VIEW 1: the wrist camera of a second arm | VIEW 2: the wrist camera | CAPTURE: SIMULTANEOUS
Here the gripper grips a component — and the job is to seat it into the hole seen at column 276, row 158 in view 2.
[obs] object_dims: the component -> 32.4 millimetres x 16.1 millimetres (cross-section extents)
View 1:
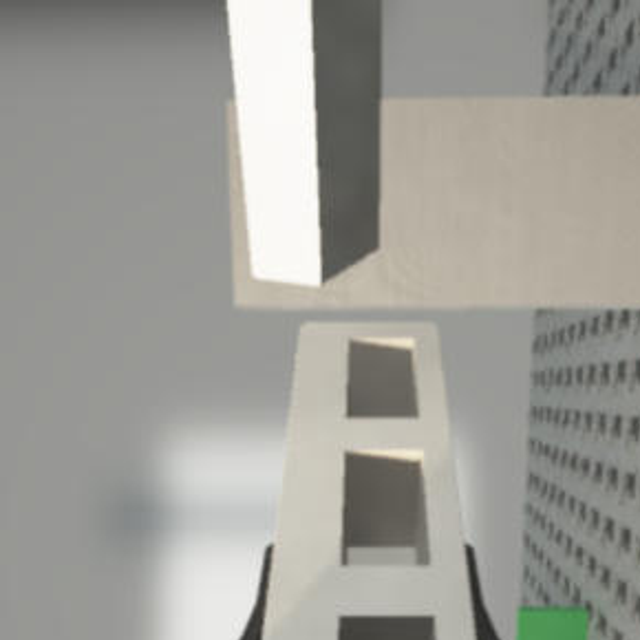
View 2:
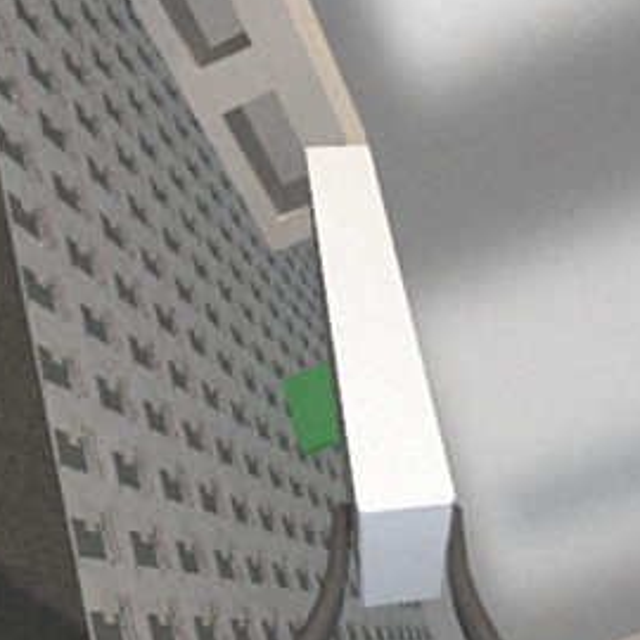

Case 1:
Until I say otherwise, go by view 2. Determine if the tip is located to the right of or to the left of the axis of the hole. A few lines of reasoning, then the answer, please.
Tip at [339, 202], hole at [276, 158]
Gap along the axis ≈ 22.4 mm
Pushed straight in, it lands at [338, 174]
Its miss has a component of 62.4 px to the right
Scale that way ≈ 3.44 px/mm
Offset = 62.4 / 3.44 = 18.1 mm
Final answer: Right
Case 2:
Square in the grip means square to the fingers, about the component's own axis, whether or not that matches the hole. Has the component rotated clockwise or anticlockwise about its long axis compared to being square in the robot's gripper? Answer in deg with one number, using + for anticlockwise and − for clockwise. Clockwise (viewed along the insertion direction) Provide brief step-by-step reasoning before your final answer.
Across its tip, its midline runs from [312, 204] to [365, 201]
Square in the fingers, that would run from [312, 204] to [365, 200]
So it's rolled about 1° clockwise
Final answer: -1
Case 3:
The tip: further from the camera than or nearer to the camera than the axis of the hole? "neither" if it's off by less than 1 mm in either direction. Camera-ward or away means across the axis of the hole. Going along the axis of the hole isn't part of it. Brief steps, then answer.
View 2: tip at [339, 202], hole at [276, 158]
View 1: tip at [320, 264], hole at [381, 375]
Let g be the gap along the axis, d the offset away from view 2's camera, and s the offset to the right in view 2
s ≈ 18.1 mm
In view 2 it looks 7.3 mm out along the axis: 0.31 g + 0.95 d - 0.11 s = 7.3
In view 1 it looks 24.8 mm out along the axis: 0.83 g + 0.49 d + 0.27 s = 24.8
Solving: g = 22.6 mm, d = 2.4 mm
Final answer: Further
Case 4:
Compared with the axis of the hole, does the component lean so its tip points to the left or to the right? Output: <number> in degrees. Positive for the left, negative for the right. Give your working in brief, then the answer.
Tip at [339, 202]
50 mm back along its center line: [360, 318]
If it were straight, that would be at [342, 284]
The difference has a component of 21.1 px to the right
At about 4.33 px/mm, that's 21.1 / 4.33 = 4.9 mm
Its back end leans asin(4.9 / 50) = 6° that way, so its tip points to the left
Final answer: 6
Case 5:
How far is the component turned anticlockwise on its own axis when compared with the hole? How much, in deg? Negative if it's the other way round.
-23
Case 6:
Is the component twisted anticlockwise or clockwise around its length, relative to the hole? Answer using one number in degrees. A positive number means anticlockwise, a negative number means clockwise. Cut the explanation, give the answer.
-23
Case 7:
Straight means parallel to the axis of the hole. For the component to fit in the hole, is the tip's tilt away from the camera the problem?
No
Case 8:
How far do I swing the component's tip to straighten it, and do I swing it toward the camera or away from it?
10°, away from the camera
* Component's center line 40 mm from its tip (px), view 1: [312, 51]
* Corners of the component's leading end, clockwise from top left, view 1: [258, 278], [321, 245], [375, 251], [319, 286]
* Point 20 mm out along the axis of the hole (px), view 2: [273, 182]
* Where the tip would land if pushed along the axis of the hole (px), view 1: [324, 349]
